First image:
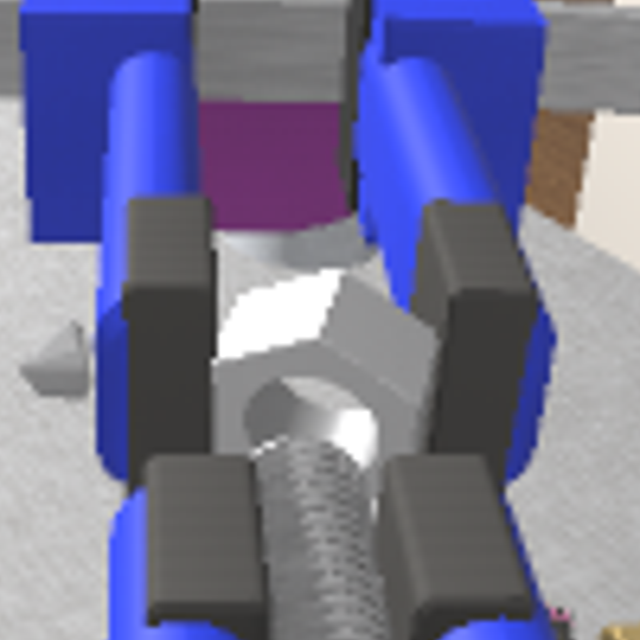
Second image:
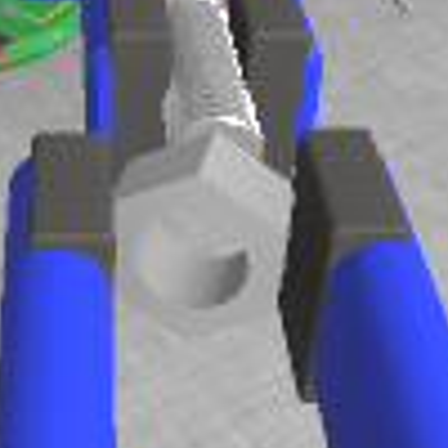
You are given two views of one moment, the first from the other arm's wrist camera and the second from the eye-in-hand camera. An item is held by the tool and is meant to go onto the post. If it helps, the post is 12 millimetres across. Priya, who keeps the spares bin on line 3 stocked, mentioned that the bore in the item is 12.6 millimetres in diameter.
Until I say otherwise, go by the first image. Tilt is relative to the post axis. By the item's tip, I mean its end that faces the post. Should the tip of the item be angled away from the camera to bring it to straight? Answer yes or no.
no

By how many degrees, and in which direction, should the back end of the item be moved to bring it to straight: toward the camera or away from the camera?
6°, away from the camera

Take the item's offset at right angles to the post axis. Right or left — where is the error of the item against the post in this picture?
Right

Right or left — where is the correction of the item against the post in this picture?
Left

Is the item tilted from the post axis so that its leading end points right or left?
left

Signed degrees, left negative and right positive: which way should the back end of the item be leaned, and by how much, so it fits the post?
-20°

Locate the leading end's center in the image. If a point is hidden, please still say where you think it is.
(310, 430)

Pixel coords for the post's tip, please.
(296, 491)

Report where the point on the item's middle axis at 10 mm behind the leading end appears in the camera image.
(334, 361)

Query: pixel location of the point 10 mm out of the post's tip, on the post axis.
(287, 425)

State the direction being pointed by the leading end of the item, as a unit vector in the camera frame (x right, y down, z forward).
[-0.32, 0.66, -0.68]

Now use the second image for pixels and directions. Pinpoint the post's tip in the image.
(217, 156)

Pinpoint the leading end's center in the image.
(208, 212)

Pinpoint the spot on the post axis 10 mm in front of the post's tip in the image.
(227, 210)

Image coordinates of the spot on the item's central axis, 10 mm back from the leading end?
(191, 260)

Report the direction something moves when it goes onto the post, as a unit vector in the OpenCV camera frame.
[-0.04, -0.61, 0.79]

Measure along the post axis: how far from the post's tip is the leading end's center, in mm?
9.8 mm

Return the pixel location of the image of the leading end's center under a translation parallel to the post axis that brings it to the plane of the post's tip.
(199, 159)

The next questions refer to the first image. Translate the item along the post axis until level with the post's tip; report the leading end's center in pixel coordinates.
(321, 494)
